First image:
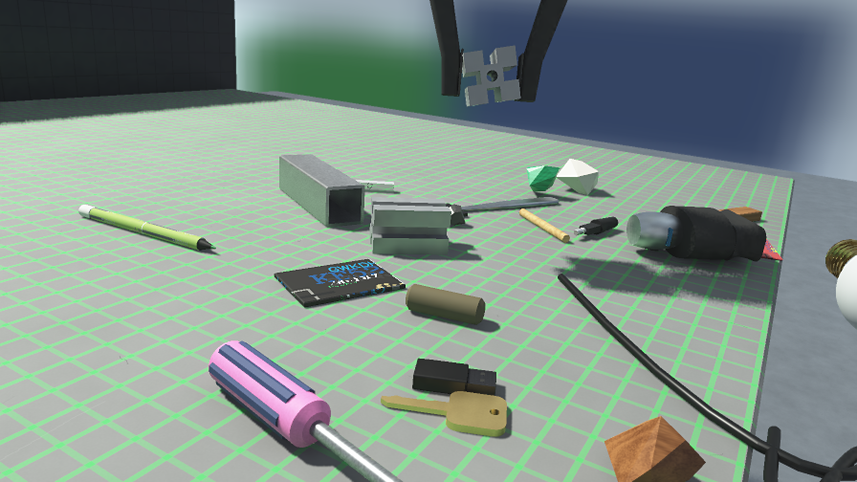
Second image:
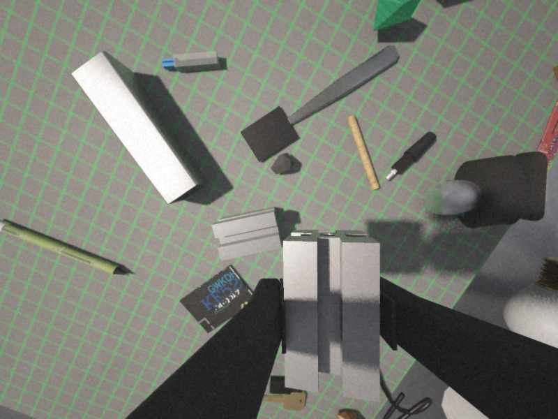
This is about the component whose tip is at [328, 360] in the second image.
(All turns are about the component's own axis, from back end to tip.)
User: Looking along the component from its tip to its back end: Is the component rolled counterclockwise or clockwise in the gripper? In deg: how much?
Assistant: counterclockwise, 12 degrees
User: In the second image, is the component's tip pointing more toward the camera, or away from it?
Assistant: away
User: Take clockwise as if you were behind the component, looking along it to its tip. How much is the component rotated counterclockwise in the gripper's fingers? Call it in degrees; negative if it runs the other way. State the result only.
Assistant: -12
